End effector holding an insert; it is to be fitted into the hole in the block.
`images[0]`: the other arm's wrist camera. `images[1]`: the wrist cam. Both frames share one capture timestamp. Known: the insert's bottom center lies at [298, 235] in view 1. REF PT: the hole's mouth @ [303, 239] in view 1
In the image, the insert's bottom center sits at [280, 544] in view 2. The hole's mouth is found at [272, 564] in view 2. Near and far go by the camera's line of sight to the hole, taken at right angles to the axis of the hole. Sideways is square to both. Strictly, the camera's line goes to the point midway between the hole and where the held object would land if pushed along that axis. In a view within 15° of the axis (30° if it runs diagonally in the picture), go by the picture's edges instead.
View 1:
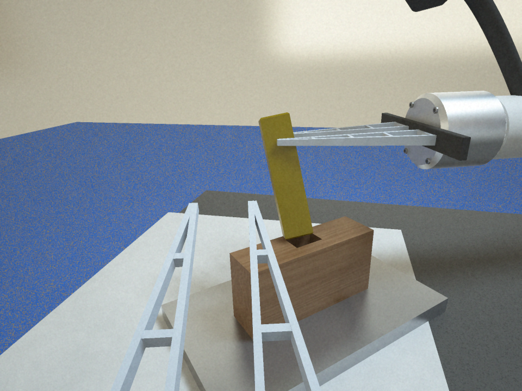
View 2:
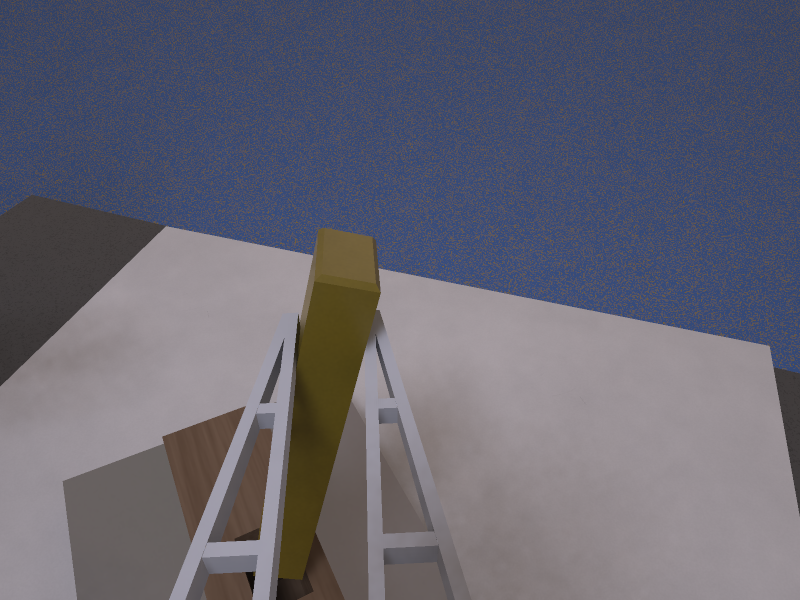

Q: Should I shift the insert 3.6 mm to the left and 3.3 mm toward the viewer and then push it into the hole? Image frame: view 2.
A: No. Tilt the insert's tail end 17° to the left and 4° toward the viewer, pivoting on its bottom. Roll it 24° anticlockwise, as seen from its tail end. Then make that move, and guide it straight in.
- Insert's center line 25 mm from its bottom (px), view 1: [291, 205]
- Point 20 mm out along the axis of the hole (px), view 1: [304, 216]
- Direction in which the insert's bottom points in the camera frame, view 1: [0.21, 0.97, 0.13]
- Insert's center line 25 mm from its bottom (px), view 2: [294, 484]
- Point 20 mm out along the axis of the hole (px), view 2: [262, 528]
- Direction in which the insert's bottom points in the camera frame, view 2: [-0.24, 0.83, 0.51]
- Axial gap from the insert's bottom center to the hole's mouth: 3.1 mm
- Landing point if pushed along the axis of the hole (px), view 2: [282, 549]
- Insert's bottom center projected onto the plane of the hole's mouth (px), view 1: [298, 238]

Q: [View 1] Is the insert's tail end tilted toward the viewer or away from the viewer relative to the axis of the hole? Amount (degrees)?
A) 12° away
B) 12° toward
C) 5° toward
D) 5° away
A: A

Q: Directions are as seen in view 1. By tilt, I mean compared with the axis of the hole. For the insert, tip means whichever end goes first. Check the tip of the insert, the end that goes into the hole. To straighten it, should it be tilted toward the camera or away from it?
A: Away from it
